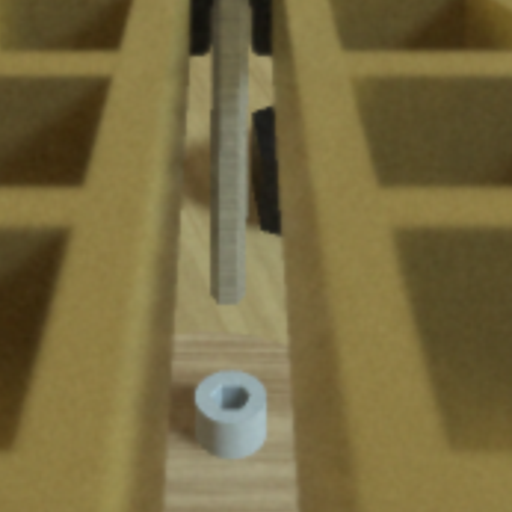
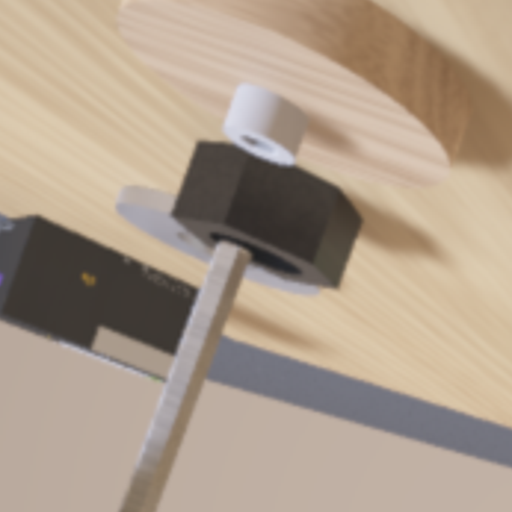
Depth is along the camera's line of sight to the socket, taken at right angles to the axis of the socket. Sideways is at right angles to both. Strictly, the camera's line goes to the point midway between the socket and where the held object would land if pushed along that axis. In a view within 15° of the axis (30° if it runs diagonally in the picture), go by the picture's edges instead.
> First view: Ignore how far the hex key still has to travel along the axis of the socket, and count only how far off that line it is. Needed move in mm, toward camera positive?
3 mm

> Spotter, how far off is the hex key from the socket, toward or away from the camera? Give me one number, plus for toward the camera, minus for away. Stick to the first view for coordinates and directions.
-3 mm

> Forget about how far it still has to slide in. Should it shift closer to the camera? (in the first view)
Yes
